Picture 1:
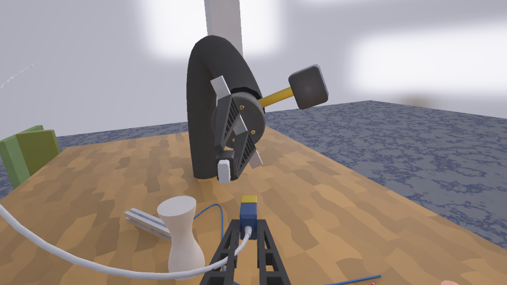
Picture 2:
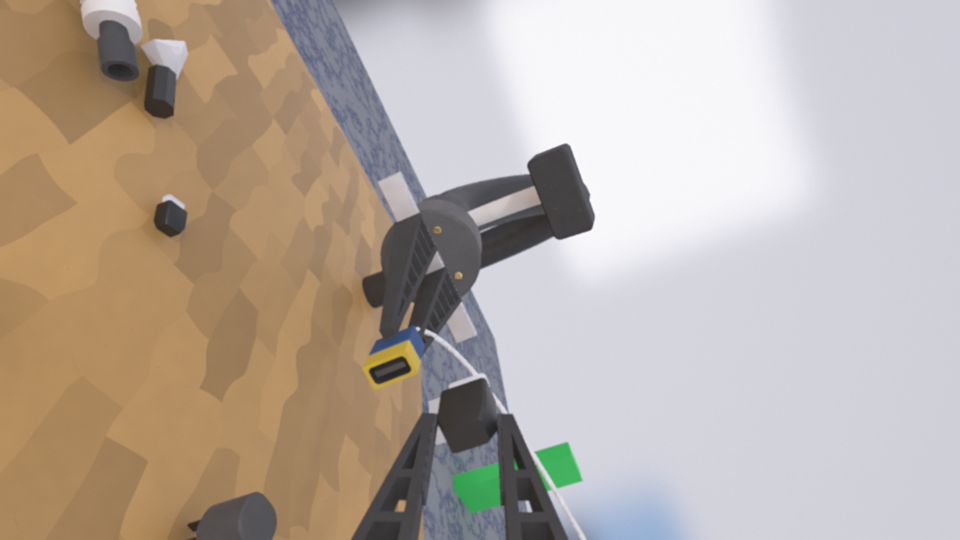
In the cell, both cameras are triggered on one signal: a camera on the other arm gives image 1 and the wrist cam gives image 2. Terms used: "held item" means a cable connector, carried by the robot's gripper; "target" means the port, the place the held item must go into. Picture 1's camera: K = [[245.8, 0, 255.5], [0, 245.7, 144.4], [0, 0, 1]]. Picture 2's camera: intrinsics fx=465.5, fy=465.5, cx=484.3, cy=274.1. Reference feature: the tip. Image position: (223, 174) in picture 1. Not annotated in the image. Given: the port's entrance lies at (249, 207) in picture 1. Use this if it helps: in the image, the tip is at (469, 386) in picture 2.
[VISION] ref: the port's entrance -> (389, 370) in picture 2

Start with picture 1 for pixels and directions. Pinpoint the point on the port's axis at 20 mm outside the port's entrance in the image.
(250, 193)
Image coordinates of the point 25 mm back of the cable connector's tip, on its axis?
(227, 160)
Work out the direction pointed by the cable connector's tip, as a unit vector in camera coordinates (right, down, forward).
[0.00, 0.31, -0.95]
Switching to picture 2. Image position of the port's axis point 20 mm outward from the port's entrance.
(378, 401)
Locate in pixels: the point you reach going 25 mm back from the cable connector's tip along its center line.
(466, 427)
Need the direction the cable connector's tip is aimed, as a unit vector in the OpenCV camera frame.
[0.00, -0.31, 0.95]
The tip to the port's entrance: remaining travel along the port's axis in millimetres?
1.0 mm
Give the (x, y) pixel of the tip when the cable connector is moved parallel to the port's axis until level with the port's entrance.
(469, 384)
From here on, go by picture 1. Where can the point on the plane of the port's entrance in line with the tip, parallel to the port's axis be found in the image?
(223, 174)
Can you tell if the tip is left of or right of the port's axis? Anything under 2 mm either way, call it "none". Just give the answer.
left
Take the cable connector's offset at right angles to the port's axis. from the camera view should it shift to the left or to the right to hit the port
to the right
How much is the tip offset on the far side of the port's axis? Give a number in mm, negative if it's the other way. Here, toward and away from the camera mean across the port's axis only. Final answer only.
-21.5
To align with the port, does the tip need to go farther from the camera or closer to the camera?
farther
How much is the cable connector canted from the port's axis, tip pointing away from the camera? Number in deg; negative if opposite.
0
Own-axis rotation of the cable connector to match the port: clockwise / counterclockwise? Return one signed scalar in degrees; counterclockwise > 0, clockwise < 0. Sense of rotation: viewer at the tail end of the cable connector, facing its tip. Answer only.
2
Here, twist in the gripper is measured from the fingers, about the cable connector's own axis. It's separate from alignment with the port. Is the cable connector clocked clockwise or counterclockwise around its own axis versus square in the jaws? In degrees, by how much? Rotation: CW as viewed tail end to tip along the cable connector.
counterclockwise, 21°
